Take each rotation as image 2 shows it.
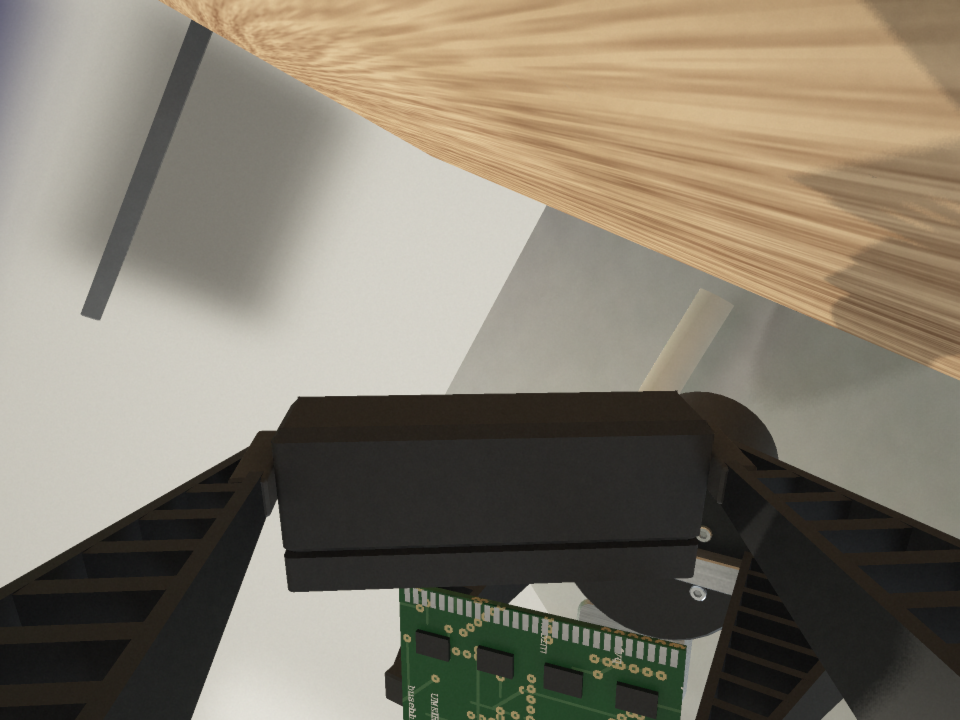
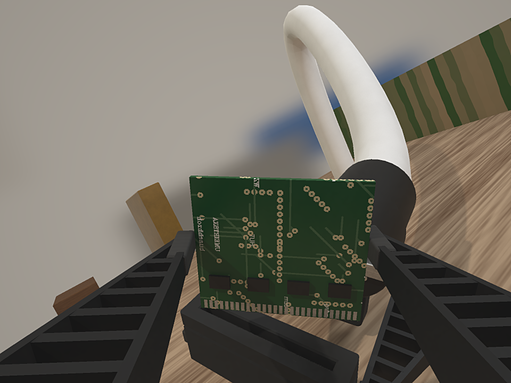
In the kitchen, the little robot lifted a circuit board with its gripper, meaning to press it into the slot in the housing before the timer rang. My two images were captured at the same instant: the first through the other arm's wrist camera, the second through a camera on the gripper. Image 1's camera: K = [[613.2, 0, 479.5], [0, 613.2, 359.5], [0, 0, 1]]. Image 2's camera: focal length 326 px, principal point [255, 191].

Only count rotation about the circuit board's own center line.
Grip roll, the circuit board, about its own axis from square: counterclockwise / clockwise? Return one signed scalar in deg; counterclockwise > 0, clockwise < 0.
-9.8
